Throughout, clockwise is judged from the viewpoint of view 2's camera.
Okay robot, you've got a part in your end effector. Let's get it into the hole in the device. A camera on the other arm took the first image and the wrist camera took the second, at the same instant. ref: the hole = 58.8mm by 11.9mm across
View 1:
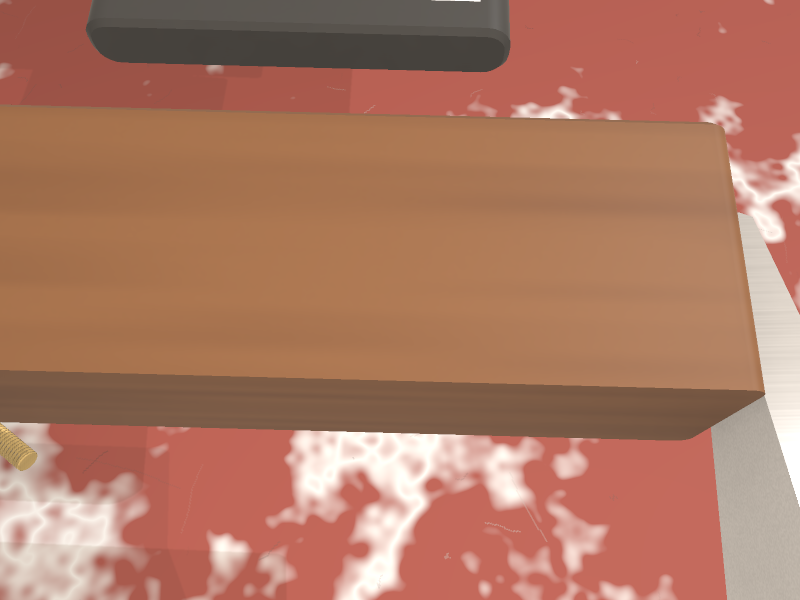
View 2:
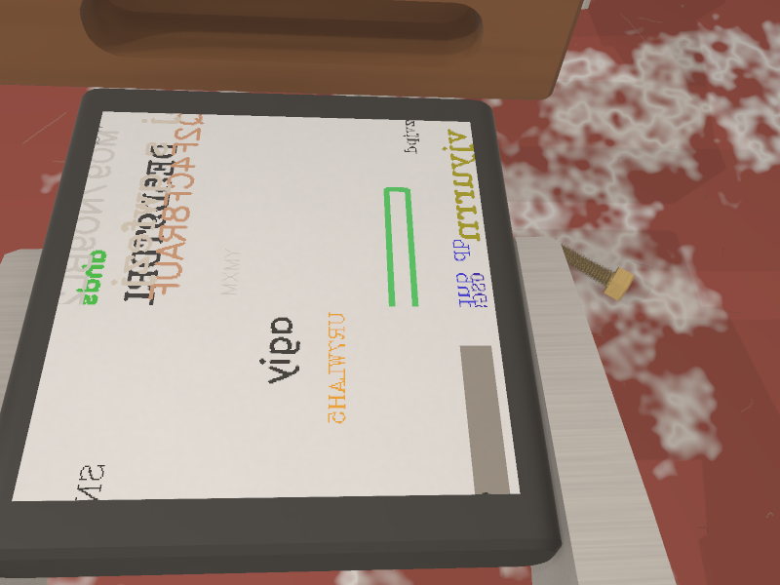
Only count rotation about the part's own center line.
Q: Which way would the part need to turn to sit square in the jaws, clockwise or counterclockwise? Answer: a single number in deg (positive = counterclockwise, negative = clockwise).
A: 3.5
